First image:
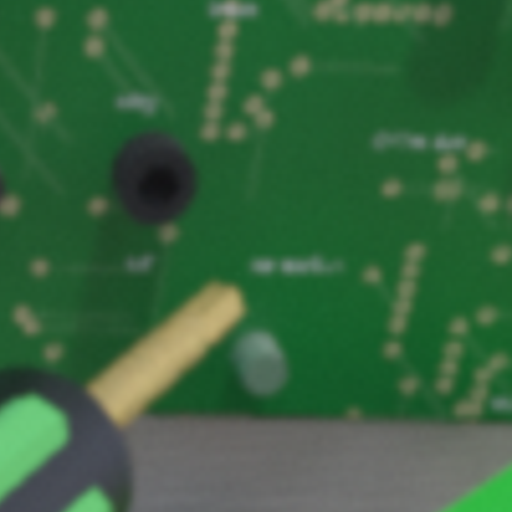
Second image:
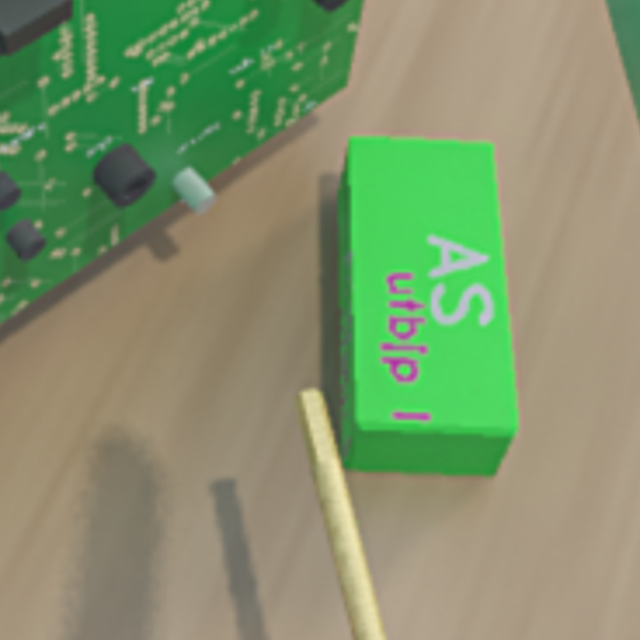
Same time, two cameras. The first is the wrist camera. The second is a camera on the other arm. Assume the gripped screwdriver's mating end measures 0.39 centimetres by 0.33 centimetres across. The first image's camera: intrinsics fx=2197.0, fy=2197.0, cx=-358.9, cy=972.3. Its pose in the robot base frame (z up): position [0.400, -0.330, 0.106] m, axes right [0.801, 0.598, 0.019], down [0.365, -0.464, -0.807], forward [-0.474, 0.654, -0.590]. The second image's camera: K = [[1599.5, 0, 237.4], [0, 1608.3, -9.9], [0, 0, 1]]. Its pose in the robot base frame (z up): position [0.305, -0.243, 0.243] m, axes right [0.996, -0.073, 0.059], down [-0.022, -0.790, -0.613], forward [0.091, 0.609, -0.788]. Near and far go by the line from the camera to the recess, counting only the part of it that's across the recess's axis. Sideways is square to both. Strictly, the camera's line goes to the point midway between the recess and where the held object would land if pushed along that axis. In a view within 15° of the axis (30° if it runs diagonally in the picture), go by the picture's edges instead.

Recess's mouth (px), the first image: [158, 187]
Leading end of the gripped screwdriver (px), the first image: [221, 305]
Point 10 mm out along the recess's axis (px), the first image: [176, 219]
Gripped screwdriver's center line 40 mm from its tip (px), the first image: [54, 451]
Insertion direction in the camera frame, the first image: [0.02, -0.59, 0.81]
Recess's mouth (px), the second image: [135, 189]
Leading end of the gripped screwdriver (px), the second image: [307, 395]
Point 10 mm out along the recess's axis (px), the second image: [178, 237]
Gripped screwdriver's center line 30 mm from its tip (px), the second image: [365, 622]
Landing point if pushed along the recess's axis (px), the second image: [125, 188]
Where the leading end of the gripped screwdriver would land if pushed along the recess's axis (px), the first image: [143, 165]

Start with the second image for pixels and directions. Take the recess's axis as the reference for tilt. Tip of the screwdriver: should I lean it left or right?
Left.

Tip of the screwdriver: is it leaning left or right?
Right.

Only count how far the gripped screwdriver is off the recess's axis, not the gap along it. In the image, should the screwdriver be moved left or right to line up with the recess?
Right

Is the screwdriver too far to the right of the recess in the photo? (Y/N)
N

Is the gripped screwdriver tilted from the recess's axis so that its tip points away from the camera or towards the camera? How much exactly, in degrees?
Away, 13°

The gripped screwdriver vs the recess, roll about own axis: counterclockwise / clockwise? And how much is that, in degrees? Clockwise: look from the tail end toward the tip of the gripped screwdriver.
Unclear from this view: probably between 19° clockwise and 13° counterclockwise. A closer look or another angle would help.

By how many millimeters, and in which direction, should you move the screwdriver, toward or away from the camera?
3 mm away from the camera
